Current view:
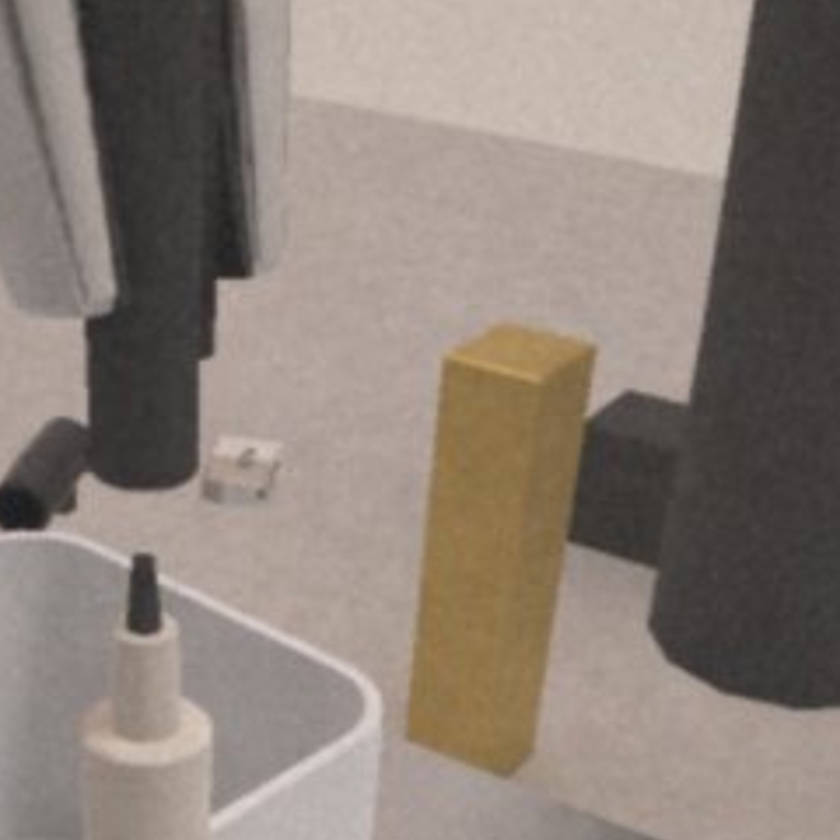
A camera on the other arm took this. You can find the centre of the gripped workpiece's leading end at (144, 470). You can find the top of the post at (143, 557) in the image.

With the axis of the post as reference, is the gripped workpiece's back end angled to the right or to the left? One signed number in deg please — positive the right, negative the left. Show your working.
Bottom at (144, 470)
30 mm back along its center line: (139, 160)
If it were straight, that would be at (139, 160)
The difference has a component of 0.0 px to the right
At about 11.14 px/mm, that's 0.0 / 11.14 = 0.0 mm
Its back end leans asin(0.0 / 30) = 0° that way
Answer: 0

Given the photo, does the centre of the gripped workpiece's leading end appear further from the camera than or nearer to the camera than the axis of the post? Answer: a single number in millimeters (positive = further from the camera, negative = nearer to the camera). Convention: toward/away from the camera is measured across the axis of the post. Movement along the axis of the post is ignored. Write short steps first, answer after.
Bottom at (144, 470), post at (143, 557)
Gap along the axis ≈ 10.7 mm
Pushed straight on, it lands at (145, 564)
Its miss has a component of 7.1 px nearer to the camera
Scale that way ≈ 4.4 px/mm
Offset = 7.1 / 4.4 = 1.6 mm
Answer: -1.6
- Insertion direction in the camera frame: [-0.04, 0.81, 0.58]
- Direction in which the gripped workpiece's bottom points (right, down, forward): [-0.04, 0.81, 0.58]
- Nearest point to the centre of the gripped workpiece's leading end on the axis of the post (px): (141, 463)
